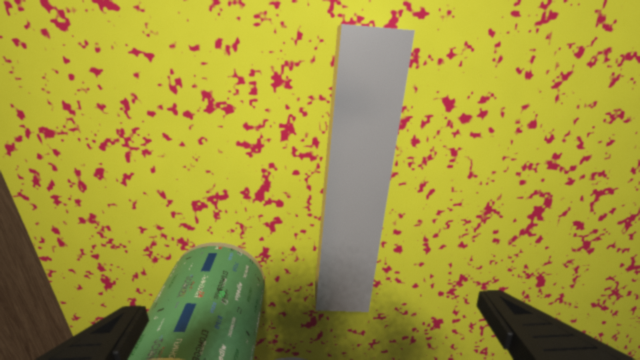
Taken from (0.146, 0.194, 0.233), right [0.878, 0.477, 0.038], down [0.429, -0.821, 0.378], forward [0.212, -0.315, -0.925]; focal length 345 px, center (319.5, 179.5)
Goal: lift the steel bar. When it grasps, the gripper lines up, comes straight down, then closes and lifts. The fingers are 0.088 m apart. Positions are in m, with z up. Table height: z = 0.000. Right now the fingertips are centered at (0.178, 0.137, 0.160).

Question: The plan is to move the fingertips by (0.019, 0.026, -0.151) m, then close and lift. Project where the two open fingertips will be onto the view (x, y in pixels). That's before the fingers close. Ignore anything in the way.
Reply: (286, 125) and (419, 121)

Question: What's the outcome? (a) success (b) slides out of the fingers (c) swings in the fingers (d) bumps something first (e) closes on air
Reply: c

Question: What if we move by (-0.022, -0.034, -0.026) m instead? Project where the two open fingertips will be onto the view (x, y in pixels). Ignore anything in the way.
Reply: (86, 304) and (336, 293)

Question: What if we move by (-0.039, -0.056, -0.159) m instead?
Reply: (163, 186) and (285, 182)
